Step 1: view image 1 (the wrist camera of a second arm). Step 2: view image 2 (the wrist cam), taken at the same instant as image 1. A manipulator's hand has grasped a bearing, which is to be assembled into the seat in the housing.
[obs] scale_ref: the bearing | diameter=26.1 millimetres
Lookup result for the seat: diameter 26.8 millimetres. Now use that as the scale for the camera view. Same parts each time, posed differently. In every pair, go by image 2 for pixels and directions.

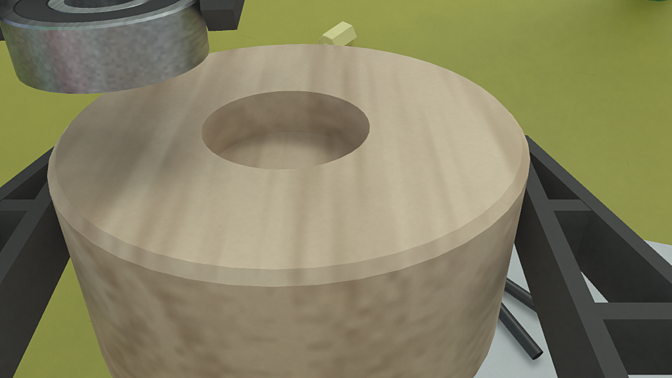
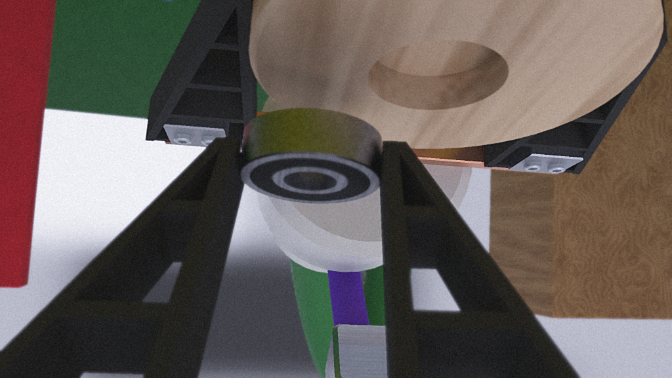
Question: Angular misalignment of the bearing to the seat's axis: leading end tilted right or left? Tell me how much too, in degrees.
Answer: right, 1 degree

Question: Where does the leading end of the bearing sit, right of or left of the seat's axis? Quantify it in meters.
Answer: left, 0.0236 m
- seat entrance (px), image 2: [437, 78]
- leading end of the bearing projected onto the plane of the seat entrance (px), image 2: [315, 78]

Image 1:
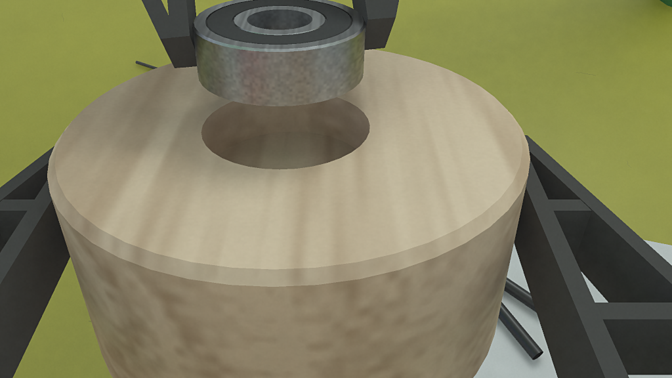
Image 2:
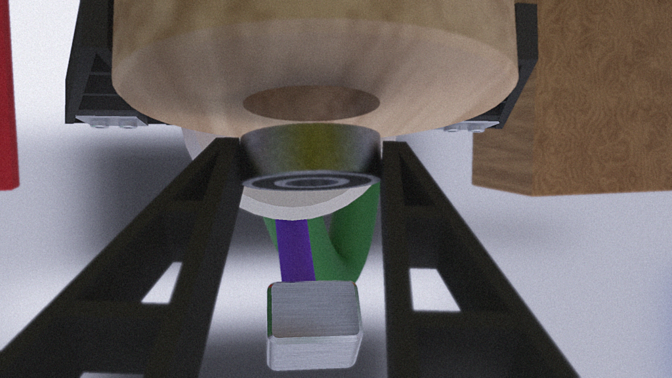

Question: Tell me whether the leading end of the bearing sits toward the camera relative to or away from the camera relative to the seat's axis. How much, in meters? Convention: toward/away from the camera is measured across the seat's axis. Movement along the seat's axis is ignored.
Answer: toward, 0.0042 m

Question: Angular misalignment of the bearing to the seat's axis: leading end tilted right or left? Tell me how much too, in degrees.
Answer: left, 1 degree

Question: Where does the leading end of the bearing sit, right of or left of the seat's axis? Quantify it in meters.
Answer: left, 0.0003 m
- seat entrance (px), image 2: [311, 105]
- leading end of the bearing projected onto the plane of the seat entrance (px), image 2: [310, 99]

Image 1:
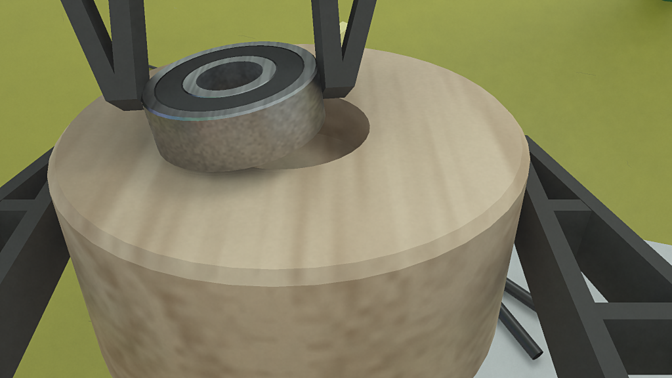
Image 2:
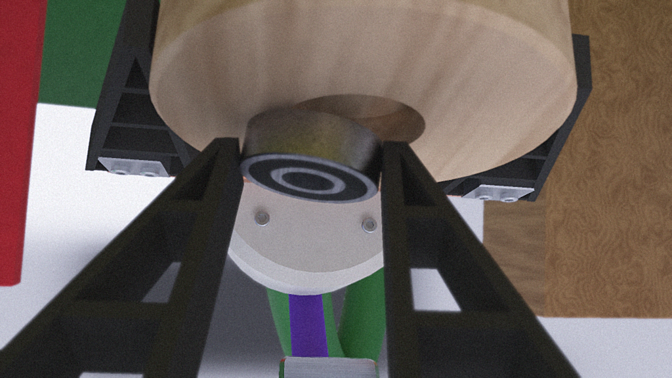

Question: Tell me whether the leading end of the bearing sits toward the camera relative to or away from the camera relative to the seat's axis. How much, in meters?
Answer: away, 0.0024 m

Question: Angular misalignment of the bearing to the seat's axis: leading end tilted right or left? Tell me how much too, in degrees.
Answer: right, 7 degrees

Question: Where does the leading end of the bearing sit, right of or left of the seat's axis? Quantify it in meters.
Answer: left, 0.0069 m
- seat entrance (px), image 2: [352, 127]
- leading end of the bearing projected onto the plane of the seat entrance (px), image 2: [315, 131]

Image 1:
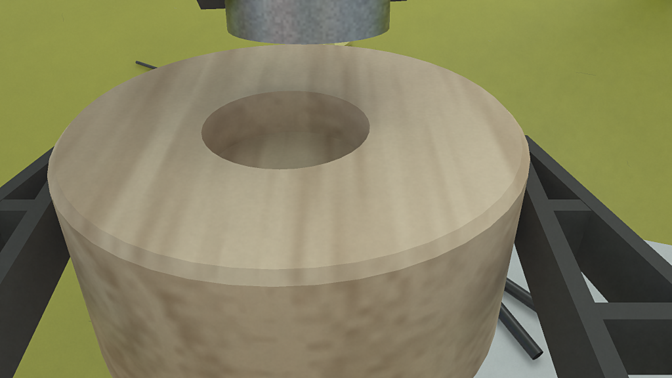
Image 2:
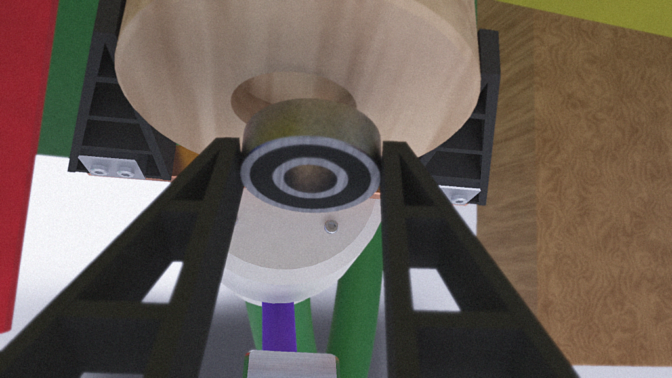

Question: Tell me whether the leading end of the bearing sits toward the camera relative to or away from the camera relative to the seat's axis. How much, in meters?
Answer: toward, 0.0094 m

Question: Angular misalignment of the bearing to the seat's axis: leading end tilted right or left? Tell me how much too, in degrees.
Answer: 0 degrees

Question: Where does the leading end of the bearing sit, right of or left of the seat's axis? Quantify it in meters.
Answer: right, 0.0041 m
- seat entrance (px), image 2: [294, 108]
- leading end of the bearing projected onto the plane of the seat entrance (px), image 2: [315, 85]

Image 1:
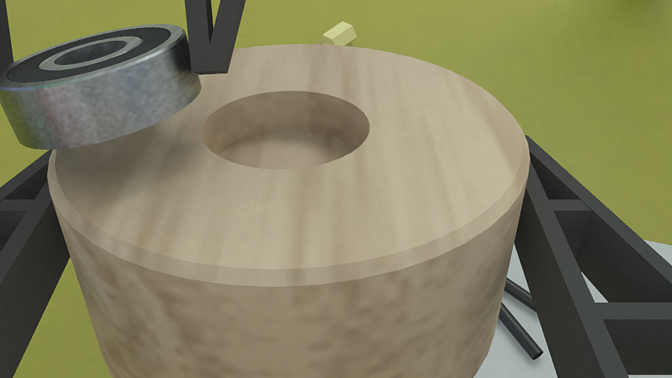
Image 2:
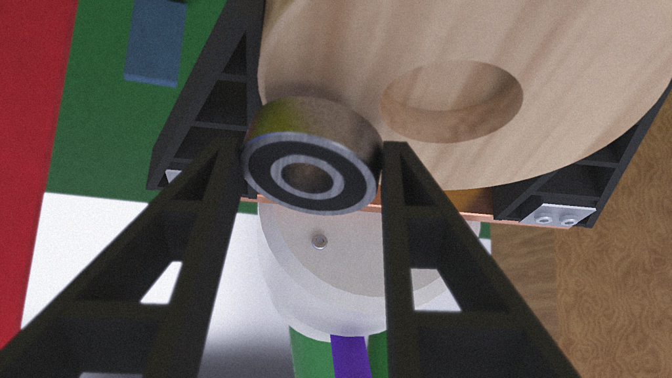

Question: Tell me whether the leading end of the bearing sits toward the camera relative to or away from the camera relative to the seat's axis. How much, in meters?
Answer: away, 0.0020 m

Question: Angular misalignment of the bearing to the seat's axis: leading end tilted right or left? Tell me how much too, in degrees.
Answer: right, 9 degrees

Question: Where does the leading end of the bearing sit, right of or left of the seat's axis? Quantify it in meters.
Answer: left, 0.0252 m
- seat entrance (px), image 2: [449, 106]
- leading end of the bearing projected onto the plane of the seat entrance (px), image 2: [318, 114]

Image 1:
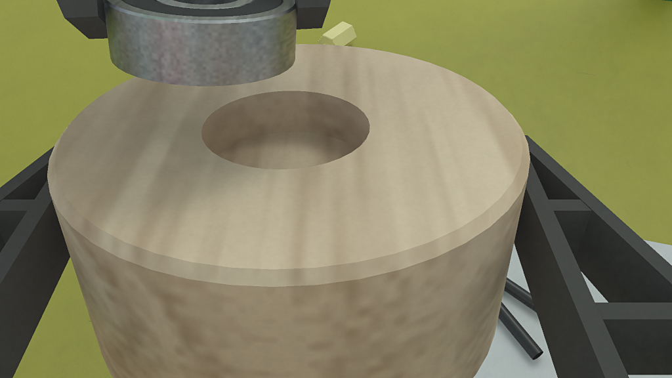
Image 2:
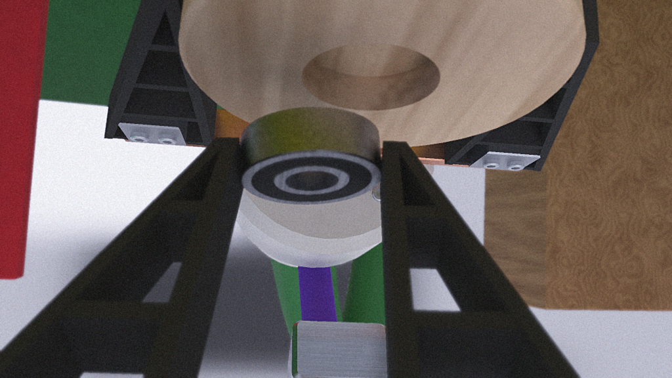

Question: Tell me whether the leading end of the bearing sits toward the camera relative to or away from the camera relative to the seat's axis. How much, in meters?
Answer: away, 0.0007 m

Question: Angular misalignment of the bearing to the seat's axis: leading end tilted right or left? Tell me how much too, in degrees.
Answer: left, 5 degrees

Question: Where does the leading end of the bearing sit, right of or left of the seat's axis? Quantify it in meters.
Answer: left, 0.0112 m
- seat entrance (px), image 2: [370, 80]
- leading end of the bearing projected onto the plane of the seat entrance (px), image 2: [313, 80]
